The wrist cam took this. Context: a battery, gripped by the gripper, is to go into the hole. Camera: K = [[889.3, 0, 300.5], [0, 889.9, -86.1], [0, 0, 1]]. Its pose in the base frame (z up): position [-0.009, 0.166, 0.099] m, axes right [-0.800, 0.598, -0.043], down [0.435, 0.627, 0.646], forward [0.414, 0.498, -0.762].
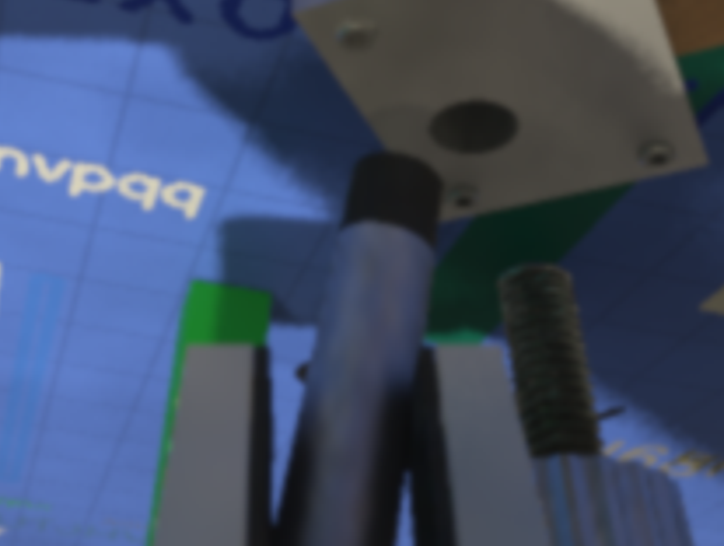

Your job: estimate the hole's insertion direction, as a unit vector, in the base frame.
[0.00, 0.00, -1.00]
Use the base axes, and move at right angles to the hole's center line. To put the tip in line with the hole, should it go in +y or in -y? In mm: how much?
+y, 7.8 mm
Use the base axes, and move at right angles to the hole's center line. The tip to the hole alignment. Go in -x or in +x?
-x
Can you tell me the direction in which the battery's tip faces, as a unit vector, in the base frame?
[-0.15, 0.11, -0.98]
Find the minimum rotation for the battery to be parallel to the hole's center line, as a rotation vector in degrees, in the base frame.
[-6, -9, 0]
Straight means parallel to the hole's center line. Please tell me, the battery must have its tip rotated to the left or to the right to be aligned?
To the left.
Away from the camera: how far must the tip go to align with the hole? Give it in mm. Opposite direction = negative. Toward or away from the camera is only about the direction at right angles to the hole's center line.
+3.8
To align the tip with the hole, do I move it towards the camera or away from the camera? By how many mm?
away, 3.8 mm
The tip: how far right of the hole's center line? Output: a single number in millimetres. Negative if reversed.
-9.4
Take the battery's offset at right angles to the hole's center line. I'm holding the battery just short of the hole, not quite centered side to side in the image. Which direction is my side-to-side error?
Leftward.
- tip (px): (398, 176)
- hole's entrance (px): (473, 128)
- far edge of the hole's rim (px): (474, 154)
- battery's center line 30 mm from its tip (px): (347, 462)
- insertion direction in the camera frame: [0.04, -0.65, 0.76]
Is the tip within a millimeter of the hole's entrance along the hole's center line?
no
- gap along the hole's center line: 8.8 mm
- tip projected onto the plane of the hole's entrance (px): (395, 113)
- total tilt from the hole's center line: 11 degrees
